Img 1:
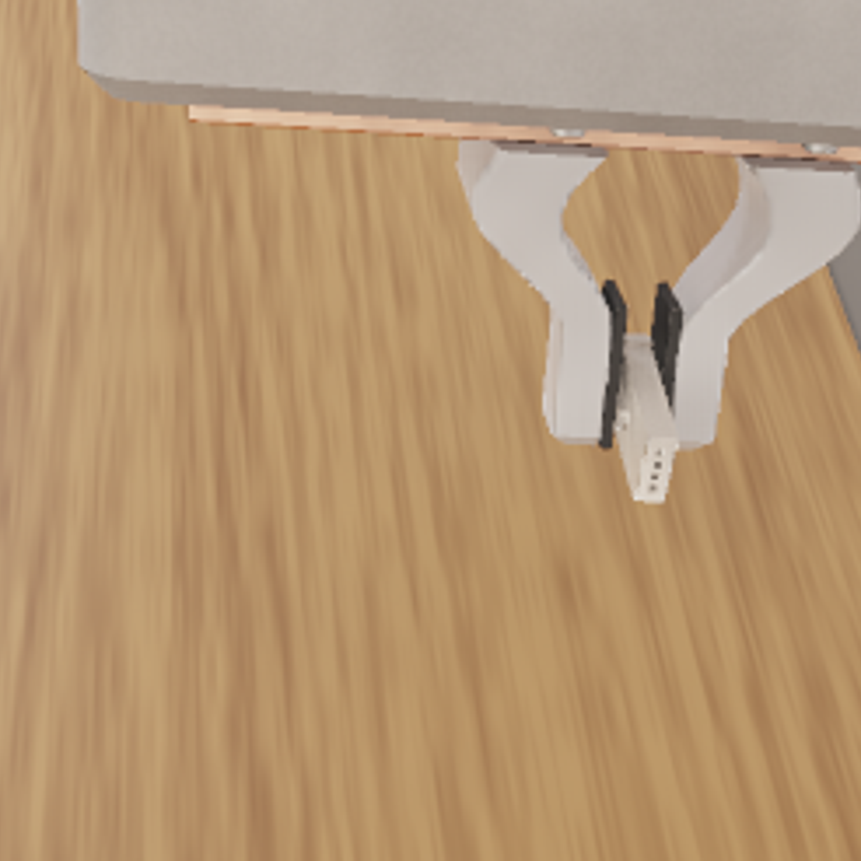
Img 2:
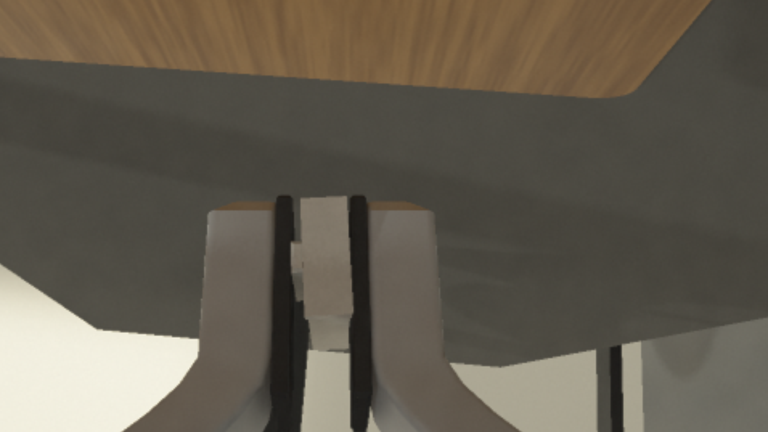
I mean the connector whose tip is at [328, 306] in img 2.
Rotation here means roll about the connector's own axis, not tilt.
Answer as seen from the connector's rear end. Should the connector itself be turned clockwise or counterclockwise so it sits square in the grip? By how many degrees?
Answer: Clockwise, 2.6°
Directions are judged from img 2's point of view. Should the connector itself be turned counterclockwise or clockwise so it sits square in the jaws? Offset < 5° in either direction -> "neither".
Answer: neither
